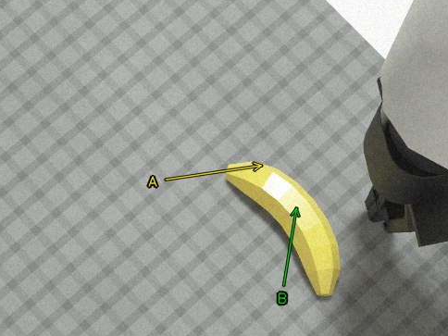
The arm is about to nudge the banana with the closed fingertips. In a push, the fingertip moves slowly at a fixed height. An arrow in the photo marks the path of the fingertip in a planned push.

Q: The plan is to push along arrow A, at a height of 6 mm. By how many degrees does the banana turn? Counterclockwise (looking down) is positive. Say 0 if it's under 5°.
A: -25
